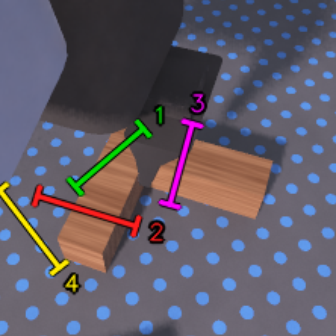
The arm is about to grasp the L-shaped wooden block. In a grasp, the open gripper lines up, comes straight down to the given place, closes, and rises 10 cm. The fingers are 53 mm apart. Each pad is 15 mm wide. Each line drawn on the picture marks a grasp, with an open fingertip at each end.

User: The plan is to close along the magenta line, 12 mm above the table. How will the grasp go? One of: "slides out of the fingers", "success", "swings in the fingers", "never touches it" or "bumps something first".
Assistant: success
